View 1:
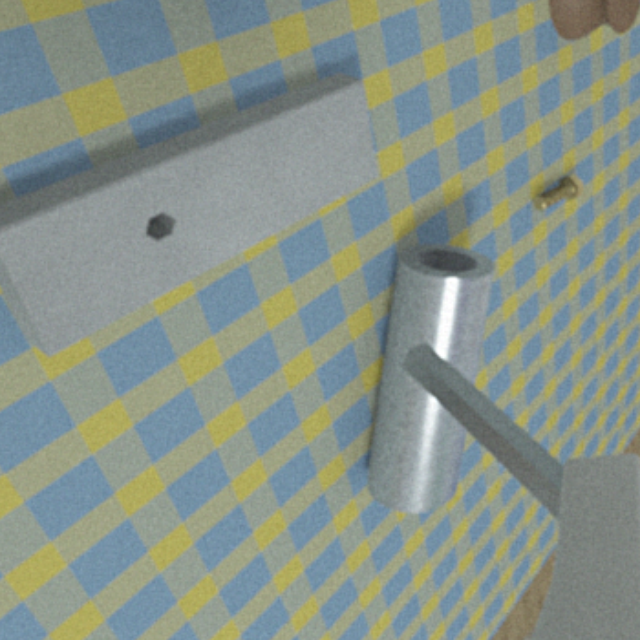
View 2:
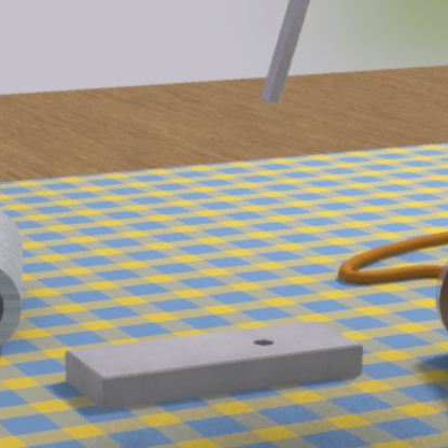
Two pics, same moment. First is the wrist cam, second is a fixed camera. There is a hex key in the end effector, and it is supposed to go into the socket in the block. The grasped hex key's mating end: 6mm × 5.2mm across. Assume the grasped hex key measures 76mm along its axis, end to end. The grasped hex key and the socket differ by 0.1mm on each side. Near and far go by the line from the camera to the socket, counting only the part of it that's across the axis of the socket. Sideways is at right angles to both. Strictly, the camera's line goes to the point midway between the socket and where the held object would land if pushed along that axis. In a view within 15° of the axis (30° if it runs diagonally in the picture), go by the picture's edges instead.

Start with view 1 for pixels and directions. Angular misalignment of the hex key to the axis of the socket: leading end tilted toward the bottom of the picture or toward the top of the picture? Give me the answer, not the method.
Up
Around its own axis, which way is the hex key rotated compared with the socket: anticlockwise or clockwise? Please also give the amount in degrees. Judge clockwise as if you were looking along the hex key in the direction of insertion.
Clockwise, 7 degrees
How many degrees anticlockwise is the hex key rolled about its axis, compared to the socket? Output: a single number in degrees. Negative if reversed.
-7
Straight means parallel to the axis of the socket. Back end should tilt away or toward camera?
away
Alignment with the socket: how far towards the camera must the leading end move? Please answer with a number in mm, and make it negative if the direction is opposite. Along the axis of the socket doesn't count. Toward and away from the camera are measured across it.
0.1
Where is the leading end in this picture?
(417, 357)
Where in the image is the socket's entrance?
(161, 226)
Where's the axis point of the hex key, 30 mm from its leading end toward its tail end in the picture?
(532, 466)
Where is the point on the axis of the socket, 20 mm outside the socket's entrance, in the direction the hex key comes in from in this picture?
(222, 257)
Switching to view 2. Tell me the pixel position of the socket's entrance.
(263, 342)
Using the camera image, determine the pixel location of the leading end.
(269, 102)
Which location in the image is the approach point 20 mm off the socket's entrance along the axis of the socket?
(265, 276)
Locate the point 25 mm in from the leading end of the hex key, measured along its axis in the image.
(295, 15)
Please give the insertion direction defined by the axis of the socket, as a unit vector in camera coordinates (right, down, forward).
[0.00, 0.96, 0.27]
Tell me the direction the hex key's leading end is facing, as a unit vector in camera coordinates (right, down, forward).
[-0.26, 0.94, 0.21]
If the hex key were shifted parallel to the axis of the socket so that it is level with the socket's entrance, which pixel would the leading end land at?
(263, 342)
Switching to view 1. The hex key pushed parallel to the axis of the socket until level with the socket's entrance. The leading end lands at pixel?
(161, 227)
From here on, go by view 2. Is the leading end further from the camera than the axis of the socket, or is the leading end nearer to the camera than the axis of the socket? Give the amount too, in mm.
Further, 0.1 mm
